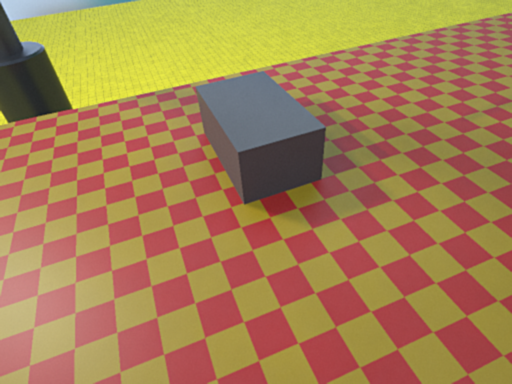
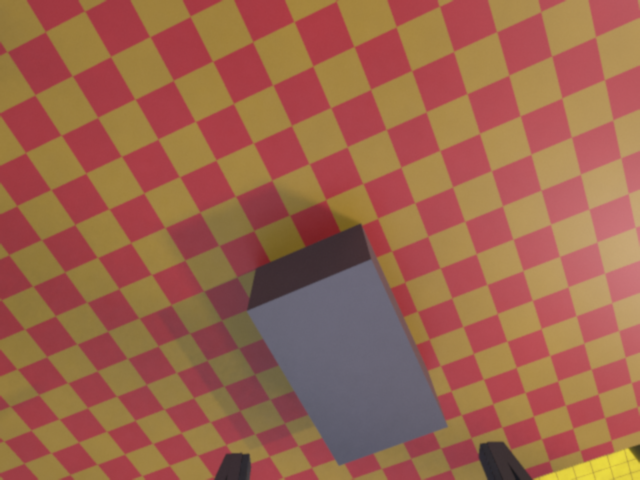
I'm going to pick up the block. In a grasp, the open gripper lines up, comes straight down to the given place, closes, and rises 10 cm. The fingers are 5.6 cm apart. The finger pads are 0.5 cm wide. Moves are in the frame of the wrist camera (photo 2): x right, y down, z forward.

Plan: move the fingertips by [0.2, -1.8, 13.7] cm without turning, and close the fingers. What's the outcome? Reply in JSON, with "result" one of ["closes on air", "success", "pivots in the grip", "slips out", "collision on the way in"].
{"result": "collision on the way in"}

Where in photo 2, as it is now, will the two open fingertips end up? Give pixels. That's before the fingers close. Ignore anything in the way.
[291, 308] and [398, 303]

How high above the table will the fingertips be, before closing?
1.6 cm

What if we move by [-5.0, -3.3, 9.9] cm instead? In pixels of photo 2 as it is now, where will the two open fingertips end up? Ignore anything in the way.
[169, 287] and [296, 282]

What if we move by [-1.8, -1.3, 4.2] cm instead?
[212, 365] and [382, 358]

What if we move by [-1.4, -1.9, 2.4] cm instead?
[215, 358] and [406, 349]
